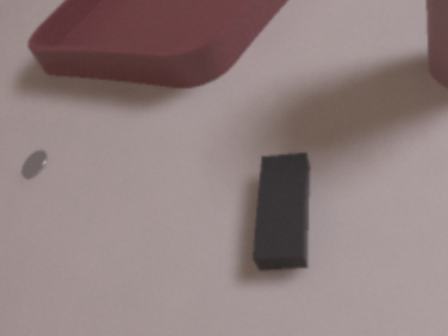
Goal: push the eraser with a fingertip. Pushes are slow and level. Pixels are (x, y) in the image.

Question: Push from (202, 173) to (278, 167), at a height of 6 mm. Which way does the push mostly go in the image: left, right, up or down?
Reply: right

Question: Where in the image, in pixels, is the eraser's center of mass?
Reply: (283, 209)

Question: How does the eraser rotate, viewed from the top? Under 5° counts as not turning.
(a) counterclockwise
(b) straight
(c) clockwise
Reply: c
